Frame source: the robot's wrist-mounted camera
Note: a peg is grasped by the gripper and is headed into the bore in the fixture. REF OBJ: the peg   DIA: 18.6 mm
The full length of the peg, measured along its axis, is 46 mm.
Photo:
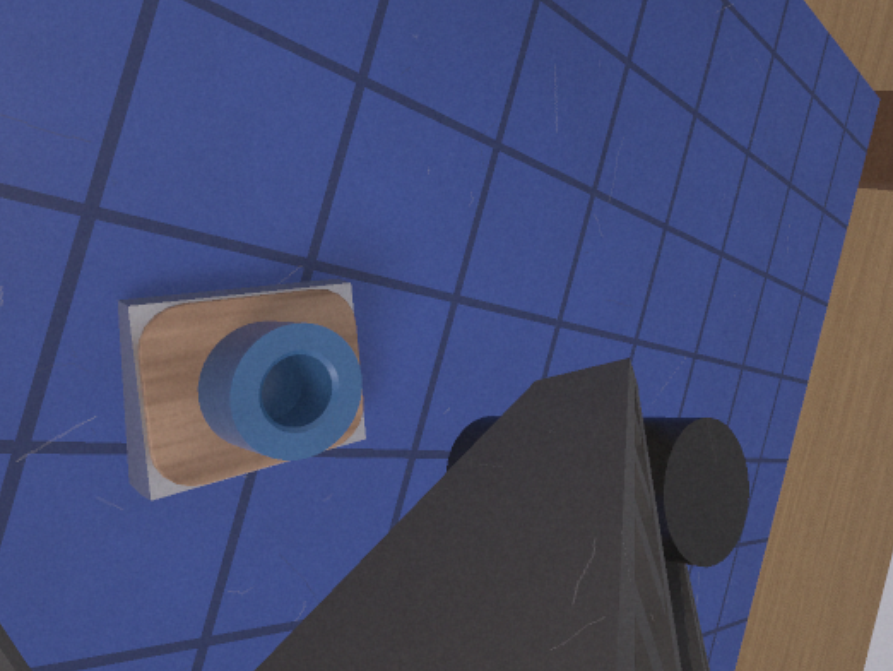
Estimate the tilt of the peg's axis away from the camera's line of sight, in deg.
38
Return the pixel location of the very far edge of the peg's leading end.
(531, 477)
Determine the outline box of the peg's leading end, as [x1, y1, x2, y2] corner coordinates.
[446, 416, 531, 525]
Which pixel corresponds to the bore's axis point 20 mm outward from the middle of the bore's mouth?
(340, 398)
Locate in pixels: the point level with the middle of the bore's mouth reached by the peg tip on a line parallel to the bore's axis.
(275, 416)
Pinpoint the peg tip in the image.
(491, 470)
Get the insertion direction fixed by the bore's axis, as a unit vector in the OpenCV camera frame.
[-0.74, 0.01, 0.67]
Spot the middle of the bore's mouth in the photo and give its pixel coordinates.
(300, 391)
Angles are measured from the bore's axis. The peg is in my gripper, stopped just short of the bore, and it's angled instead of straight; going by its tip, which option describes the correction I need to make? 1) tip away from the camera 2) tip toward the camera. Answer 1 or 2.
2
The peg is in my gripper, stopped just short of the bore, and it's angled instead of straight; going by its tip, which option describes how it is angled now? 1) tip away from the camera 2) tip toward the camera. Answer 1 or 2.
1
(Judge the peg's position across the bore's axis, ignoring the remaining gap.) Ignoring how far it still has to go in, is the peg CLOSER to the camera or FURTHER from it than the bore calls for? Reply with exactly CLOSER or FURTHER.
CLOSER
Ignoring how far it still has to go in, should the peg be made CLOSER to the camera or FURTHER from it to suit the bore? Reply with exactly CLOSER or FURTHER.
FURTHER
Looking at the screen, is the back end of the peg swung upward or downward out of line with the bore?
upward
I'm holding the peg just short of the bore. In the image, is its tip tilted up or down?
Down
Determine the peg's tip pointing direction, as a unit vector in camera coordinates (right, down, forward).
[-0.71, 0.12, 0.70]
